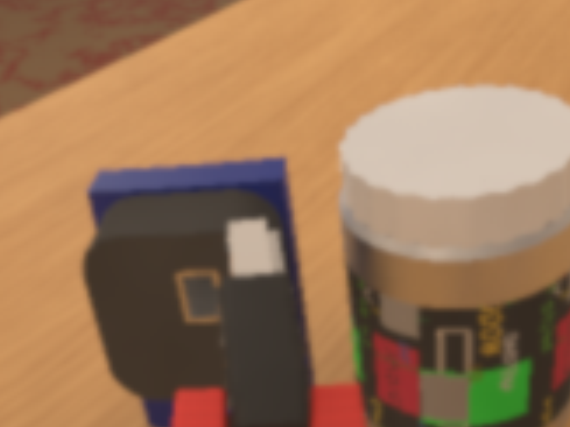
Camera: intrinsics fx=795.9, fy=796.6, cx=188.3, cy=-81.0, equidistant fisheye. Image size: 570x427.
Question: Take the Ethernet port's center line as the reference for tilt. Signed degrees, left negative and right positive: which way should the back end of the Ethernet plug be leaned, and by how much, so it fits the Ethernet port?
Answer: -12°

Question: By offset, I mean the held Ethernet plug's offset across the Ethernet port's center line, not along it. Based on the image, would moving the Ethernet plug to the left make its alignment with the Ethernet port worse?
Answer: No

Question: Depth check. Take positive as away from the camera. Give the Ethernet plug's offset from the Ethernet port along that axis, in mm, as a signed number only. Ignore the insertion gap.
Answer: -28

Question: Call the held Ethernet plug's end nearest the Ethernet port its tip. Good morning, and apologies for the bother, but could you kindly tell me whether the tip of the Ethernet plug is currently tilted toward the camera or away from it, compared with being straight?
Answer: Toward
